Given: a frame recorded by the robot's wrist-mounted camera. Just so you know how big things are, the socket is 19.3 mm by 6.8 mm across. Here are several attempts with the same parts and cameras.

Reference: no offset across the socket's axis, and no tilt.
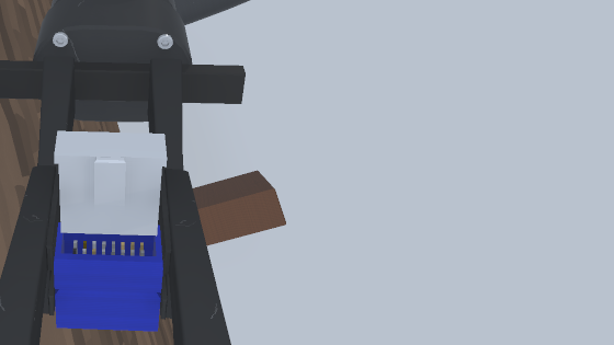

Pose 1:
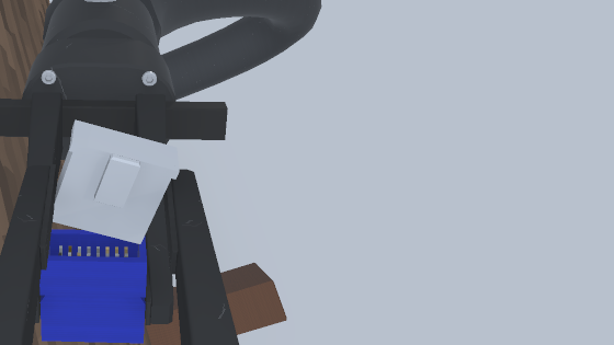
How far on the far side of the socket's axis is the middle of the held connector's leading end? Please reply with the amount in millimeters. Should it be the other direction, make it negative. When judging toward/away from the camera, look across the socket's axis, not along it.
-2.9
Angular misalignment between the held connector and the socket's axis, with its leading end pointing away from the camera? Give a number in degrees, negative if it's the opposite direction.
+7
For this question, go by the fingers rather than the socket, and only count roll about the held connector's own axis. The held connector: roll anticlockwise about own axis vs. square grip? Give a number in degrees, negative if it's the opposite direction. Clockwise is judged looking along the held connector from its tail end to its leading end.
-1
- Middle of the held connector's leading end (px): (95, 221)
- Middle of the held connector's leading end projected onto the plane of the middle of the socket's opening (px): (94, 254)

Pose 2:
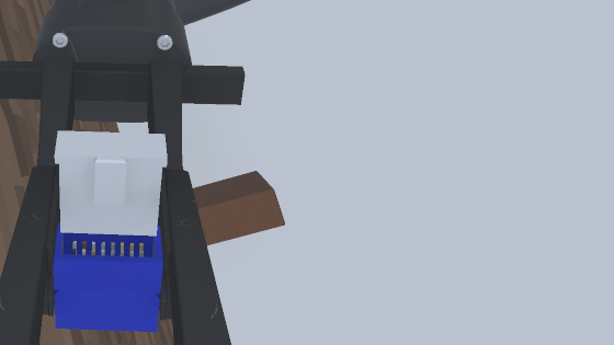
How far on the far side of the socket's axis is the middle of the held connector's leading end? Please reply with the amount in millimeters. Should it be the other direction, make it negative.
0.0
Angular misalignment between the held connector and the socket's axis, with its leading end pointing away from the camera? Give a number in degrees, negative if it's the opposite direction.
0
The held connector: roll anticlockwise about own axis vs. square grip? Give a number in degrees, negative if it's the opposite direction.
0
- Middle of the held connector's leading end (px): (108, 222)
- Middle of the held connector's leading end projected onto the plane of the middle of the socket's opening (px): (108, 242)

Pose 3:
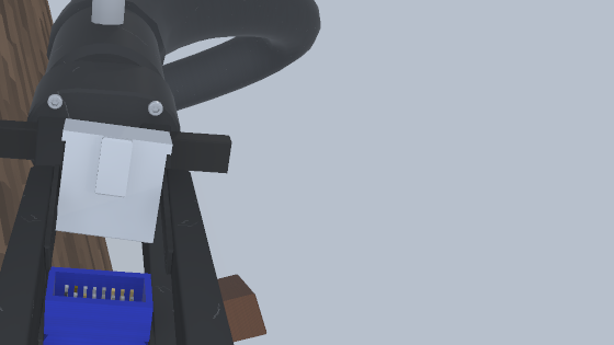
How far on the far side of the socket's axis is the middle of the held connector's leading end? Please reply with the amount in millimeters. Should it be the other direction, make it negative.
-3.0
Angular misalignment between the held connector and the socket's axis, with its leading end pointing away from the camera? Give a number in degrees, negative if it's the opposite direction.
-11
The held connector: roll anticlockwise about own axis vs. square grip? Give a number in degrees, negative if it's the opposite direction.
0
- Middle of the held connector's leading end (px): (103, 229)
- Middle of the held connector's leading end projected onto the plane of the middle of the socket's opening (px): (98, 297)

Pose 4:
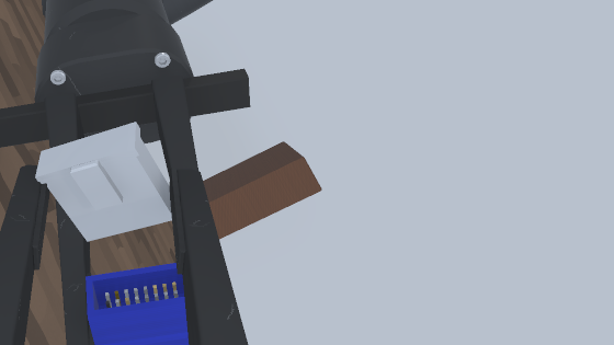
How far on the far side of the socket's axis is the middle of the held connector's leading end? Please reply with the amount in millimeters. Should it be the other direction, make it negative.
+6.4
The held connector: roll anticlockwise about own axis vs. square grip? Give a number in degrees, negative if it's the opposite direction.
-3
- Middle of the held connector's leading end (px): (131, 218)
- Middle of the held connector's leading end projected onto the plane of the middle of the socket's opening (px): (139, 262)

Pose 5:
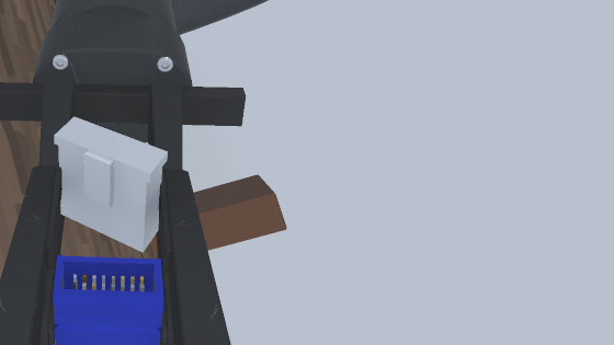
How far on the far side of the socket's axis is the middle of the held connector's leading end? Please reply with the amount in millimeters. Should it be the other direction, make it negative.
+3.6
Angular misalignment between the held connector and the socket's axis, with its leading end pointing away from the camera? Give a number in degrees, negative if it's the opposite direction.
-1
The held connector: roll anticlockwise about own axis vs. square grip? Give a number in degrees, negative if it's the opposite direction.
-30
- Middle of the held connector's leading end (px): (108, 223)
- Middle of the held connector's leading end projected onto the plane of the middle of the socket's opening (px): (108, 261)

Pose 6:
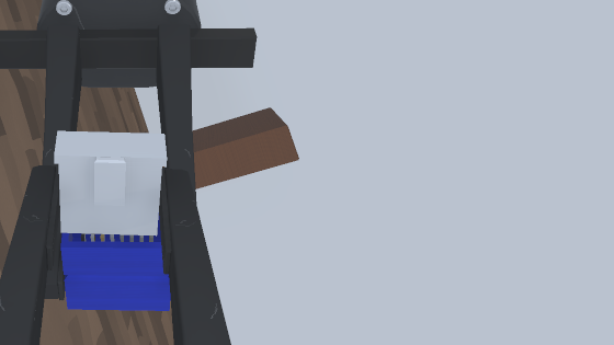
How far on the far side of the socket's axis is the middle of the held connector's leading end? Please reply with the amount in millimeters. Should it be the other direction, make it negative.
+0.6
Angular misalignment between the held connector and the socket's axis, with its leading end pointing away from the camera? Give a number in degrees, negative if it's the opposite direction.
-5
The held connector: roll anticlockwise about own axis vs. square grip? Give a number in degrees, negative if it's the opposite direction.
0
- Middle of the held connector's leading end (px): (109, 222)
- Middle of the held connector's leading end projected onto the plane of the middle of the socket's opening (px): (109, 225)

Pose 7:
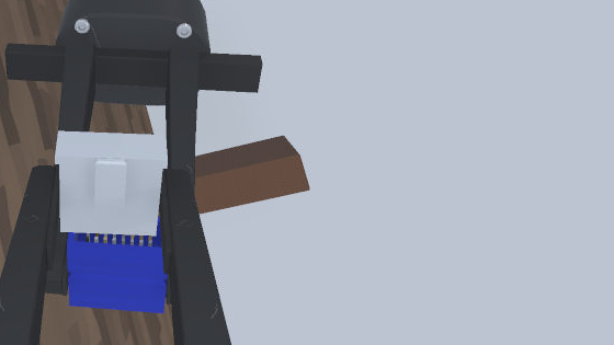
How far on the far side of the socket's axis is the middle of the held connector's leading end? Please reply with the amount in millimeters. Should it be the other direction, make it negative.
-6.2
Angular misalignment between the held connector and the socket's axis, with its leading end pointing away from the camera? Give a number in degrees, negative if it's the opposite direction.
-3
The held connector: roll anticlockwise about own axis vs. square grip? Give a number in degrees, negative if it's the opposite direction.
0
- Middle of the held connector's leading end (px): (108, 222)
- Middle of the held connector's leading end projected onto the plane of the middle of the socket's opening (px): (107, 255)
